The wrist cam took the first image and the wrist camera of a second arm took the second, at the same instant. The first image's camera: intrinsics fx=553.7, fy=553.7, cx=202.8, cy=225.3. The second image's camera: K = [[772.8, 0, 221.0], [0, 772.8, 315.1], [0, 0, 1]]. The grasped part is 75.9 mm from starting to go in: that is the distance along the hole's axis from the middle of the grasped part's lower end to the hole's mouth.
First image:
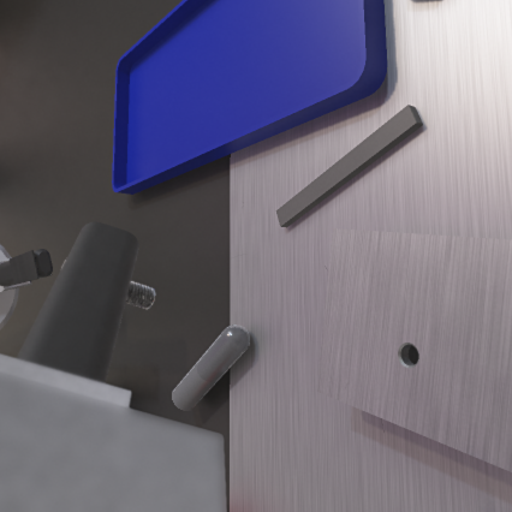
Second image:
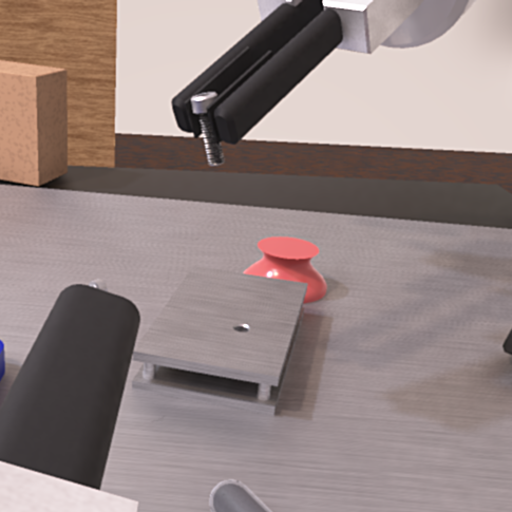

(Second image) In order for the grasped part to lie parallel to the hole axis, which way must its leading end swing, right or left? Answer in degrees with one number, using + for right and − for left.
-14.9
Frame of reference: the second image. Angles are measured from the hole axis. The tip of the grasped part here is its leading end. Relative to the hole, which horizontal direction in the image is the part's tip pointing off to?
Right
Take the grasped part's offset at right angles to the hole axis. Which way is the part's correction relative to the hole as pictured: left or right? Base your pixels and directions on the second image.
Right
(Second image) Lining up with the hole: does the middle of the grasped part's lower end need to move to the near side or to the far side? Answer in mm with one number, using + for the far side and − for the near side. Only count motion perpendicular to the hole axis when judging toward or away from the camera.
+22.9
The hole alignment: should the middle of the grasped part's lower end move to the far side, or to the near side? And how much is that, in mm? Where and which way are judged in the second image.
22.9 mm to the far side
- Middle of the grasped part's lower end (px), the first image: (149, 298)
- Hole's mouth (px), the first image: (408, 355)
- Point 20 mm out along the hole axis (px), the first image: (363, 357)
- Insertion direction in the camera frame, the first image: [0.84, 0.10, 0.54]
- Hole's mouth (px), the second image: (241, 328)
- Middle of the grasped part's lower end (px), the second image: (216, 163)
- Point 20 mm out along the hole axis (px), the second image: (245, 285)
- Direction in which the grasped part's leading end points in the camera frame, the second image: [0.18, 0.89, 0.42]
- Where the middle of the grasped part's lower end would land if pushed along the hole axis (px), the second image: (202, 350)
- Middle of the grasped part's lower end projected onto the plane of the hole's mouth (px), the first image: (348, 304)
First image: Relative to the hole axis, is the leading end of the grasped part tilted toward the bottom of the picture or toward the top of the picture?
Down
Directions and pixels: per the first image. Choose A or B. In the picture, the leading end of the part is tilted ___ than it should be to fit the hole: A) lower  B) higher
A
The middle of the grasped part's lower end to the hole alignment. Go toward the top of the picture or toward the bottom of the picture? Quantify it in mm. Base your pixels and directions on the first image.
15.9 mm down
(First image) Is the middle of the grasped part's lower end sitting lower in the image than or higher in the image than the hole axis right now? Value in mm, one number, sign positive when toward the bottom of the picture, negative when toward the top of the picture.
-15.9
